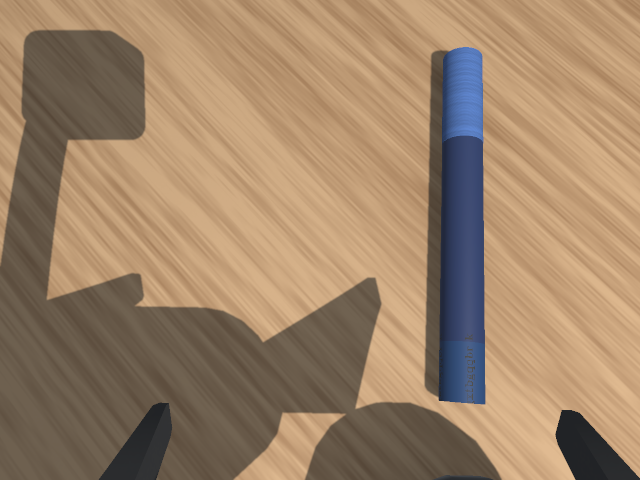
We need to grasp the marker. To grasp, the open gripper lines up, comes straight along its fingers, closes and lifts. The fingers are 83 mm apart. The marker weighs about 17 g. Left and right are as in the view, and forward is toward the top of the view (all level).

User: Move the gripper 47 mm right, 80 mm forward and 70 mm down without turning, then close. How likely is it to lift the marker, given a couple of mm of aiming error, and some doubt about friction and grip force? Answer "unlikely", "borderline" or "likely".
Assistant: borderline

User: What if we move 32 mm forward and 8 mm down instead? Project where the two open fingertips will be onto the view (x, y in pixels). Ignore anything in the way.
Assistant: (189, 277) and (527, 282)

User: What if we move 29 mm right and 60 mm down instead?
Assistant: (310, 404) and (566, 409)

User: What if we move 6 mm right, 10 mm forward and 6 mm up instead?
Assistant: (194, 368) and (591, 375)
